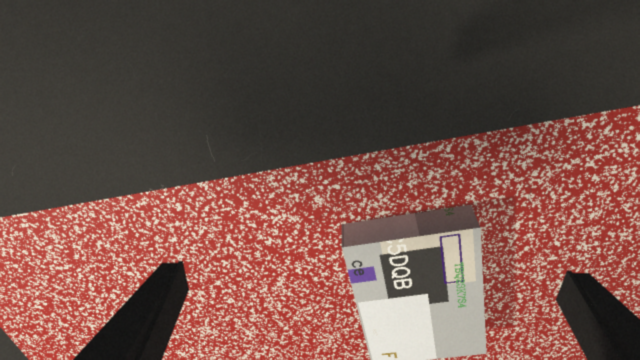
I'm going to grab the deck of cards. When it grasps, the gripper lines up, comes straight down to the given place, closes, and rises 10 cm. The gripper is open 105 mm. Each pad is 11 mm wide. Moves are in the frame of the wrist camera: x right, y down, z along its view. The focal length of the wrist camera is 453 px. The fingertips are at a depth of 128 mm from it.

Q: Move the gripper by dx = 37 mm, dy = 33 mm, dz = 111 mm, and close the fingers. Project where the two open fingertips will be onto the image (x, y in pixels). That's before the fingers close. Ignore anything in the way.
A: (318, 293) and (519, 299)

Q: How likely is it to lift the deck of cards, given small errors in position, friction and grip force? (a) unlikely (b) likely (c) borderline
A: b

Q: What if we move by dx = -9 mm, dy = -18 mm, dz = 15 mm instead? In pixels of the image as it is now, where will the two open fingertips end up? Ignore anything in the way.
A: (170, 207) and (504, 214)

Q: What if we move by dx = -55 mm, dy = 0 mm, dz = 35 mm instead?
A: (64, 254) and (354, 262)
